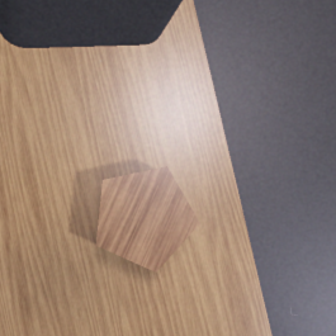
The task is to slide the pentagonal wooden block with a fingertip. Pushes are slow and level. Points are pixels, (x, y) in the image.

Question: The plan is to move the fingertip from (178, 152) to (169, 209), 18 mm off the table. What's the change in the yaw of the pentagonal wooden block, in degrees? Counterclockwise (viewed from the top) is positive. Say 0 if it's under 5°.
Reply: -16
